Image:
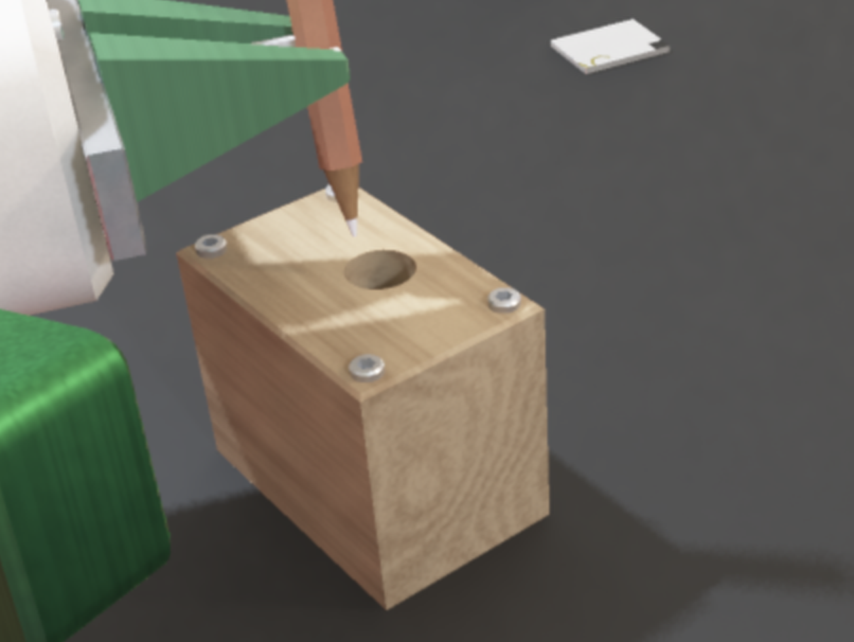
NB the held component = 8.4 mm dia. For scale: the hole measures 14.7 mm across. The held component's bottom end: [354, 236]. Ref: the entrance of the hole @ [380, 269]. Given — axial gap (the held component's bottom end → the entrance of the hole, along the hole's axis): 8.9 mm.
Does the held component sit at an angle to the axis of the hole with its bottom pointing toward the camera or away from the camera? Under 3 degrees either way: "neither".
toward
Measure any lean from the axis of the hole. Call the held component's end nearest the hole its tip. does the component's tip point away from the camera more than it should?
no
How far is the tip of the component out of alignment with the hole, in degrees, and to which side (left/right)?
4 degrees, right
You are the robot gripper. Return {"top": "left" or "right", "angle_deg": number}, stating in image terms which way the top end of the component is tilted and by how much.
{"top": "left", "angle_deg": 4}
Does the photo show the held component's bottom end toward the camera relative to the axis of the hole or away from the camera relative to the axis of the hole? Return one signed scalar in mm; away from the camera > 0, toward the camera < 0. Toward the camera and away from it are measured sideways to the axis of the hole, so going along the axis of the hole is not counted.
-1
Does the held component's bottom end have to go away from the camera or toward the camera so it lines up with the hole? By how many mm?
away, 1 mm
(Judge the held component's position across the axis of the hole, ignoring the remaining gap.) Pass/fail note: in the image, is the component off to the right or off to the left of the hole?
Off to the left
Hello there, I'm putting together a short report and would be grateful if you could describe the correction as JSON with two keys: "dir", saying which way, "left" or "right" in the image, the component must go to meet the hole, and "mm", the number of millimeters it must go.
{"dir": "right", "mm": 4}
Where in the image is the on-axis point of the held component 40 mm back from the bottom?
[315, 30]
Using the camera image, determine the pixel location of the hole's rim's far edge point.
[377, 249]
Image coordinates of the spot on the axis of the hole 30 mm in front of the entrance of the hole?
[365, 135]
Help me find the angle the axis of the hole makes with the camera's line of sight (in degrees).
57 degrees
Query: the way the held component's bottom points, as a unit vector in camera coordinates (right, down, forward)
[0.15, 0.92, 0.37]
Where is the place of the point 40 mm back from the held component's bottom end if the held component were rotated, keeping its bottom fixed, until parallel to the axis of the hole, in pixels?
[331, 46]
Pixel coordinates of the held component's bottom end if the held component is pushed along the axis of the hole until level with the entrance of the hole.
[358, 274]
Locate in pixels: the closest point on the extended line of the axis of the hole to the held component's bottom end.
[376, 231]
